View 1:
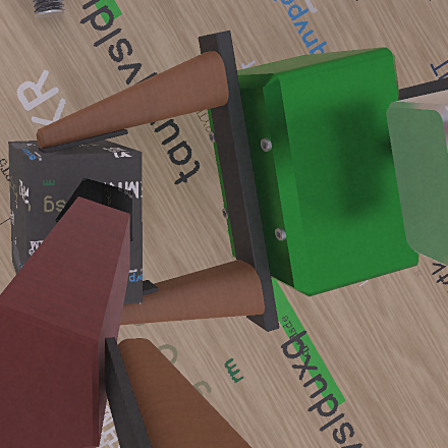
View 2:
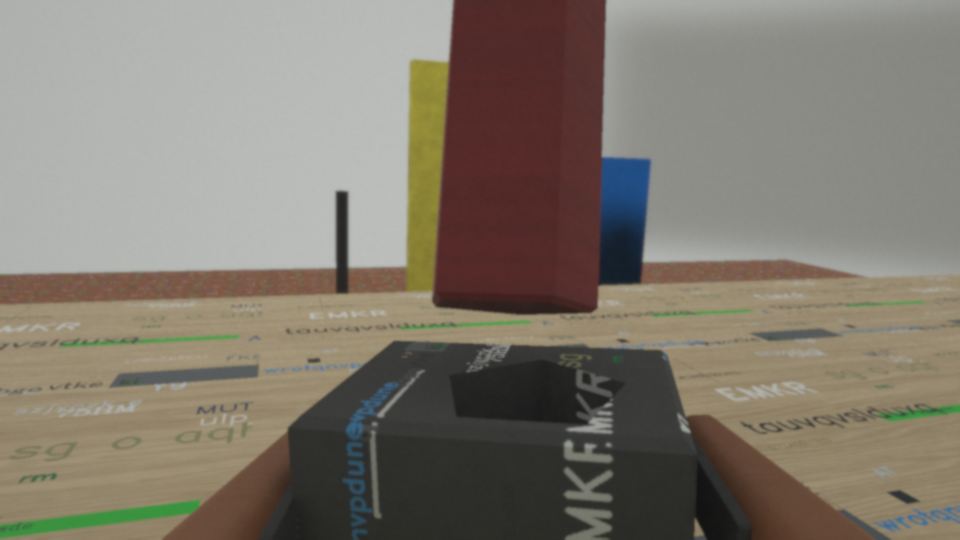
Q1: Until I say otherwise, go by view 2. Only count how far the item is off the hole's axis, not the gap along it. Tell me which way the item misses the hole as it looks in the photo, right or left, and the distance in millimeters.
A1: Left, 3.7 millimeters
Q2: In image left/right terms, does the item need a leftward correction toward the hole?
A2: No
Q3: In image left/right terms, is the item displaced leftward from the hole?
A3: Yes
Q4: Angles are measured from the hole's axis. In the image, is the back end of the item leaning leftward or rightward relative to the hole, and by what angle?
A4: Rightward, 4°
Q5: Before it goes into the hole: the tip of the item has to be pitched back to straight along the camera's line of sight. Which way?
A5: Away from the lens
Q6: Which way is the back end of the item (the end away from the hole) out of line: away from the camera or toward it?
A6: Away from the camera
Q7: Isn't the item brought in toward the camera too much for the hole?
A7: No
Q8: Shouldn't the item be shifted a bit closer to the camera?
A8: Yes
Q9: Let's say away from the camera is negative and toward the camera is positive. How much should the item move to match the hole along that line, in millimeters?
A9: +5.1 mm
